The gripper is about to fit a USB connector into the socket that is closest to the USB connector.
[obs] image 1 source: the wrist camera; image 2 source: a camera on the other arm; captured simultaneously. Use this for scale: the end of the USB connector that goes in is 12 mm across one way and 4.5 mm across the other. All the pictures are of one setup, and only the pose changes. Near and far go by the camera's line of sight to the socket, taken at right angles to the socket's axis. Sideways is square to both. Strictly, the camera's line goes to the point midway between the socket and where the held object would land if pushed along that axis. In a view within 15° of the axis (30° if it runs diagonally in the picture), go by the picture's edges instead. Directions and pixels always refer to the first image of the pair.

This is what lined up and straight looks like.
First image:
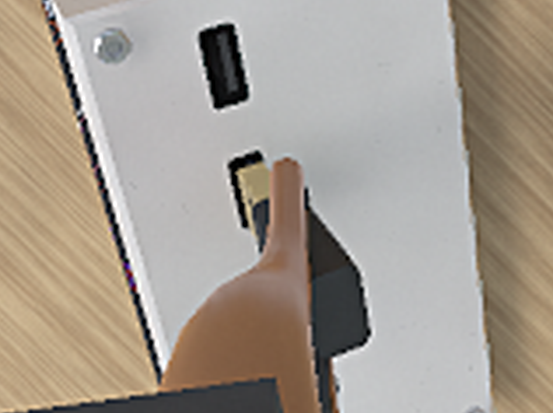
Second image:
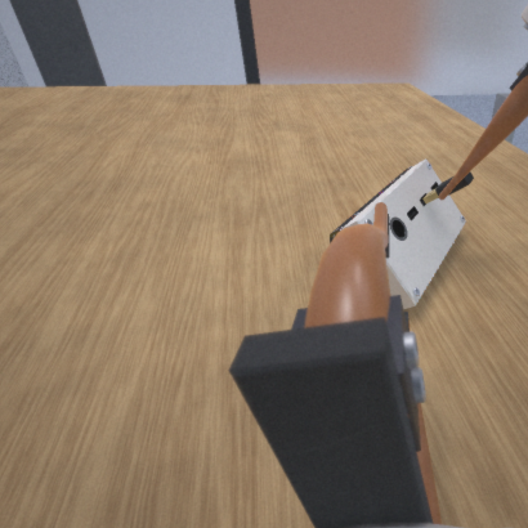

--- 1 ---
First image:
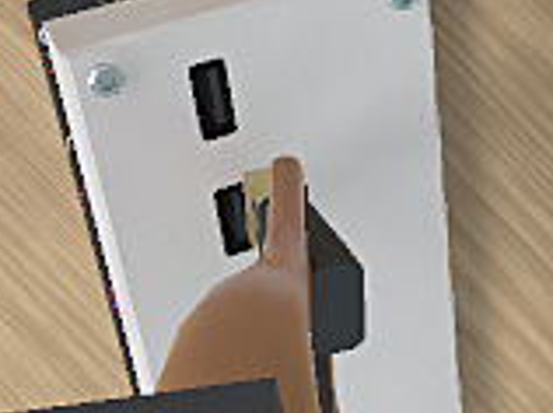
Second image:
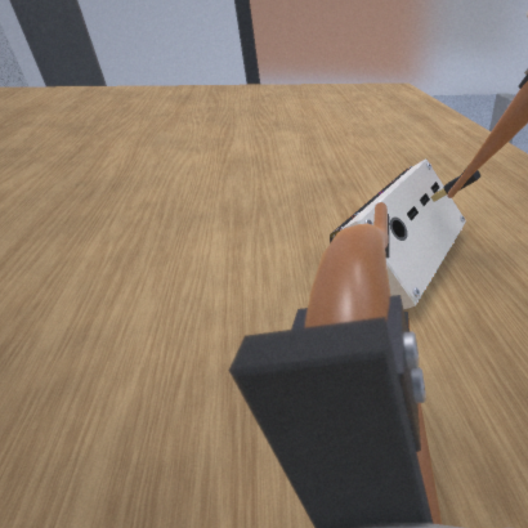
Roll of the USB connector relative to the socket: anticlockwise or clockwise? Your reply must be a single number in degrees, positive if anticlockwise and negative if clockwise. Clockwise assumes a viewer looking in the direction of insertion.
-6
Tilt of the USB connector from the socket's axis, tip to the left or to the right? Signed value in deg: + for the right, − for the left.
0
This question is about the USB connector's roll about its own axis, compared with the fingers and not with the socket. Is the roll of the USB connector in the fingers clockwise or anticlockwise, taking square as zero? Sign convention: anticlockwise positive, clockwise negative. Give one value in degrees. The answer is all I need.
-8
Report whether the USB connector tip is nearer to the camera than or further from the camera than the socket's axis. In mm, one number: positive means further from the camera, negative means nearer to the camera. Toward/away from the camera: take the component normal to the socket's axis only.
-4
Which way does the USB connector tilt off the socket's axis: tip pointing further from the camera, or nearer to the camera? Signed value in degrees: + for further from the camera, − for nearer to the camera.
4
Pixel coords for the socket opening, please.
(236, 219)
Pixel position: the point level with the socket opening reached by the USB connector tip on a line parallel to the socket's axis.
(247, 189)
